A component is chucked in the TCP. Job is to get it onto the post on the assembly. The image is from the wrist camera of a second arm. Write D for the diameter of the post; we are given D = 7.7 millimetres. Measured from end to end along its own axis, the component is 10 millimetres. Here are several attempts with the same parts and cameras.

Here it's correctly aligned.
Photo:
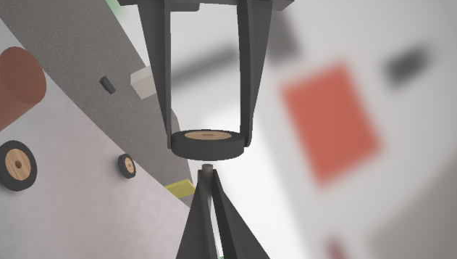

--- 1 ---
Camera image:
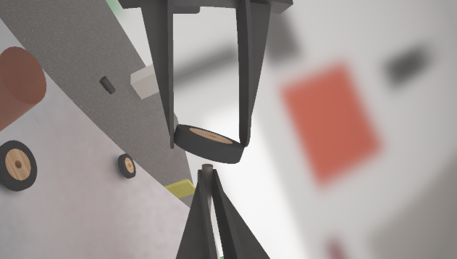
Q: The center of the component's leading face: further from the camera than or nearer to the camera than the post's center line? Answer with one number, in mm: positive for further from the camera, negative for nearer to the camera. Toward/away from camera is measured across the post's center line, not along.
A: 4
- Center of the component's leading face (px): [206, 150]

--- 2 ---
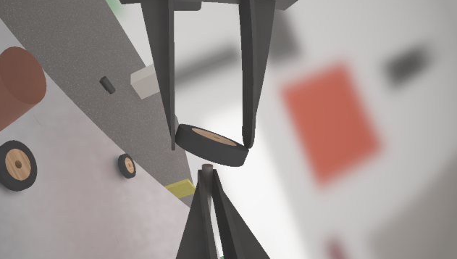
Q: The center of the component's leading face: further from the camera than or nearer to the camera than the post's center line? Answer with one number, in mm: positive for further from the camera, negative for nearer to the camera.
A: -3
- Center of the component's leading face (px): [208, 151]

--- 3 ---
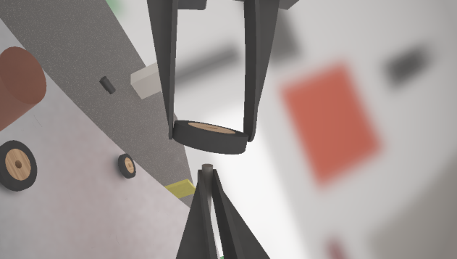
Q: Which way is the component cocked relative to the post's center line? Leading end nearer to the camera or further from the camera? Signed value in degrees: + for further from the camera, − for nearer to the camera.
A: -2
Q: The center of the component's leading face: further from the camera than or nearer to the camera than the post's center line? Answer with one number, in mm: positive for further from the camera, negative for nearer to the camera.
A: -3
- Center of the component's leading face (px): [208, 143]

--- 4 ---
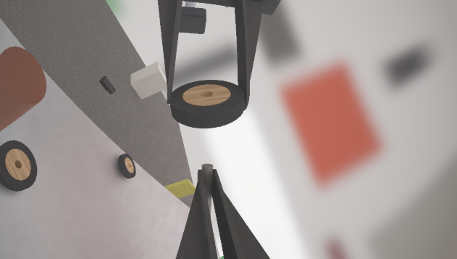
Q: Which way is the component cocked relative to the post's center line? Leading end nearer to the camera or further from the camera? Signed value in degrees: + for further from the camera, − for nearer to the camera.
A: 26
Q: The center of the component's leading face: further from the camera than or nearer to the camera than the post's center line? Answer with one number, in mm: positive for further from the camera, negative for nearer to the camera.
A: 4
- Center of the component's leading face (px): [207, 108]

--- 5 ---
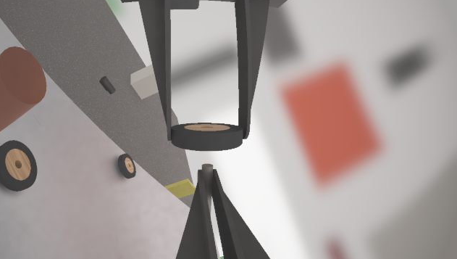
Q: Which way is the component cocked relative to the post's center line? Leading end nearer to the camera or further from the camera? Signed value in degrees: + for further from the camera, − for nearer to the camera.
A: 0
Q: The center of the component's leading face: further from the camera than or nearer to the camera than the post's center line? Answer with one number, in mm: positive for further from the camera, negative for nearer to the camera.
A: 4
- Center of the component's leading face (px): [206, 142]

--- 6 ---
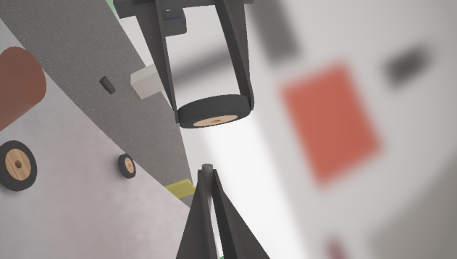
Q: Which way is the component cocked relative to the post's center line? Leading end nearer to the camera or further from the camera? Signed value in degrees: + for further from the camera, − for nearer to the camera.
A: -16
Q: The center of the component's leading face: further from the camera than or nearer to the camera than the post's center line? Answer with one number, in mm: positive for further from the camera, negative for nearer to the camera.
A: 4
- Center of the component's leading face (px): [215, 121]

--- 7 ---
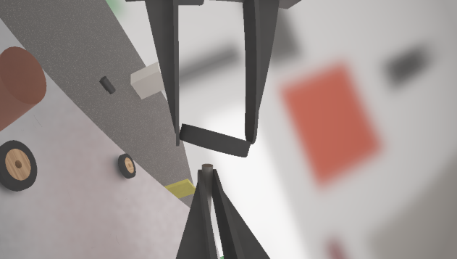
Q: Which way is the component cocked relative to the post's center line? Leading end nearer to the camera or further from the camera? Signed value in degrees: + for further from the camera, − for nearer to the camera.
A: -11
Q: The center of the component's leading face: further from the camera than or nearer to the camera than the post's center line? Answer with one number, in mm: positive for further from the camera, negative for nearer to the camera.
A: 3
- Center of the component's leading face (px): [212, 148]
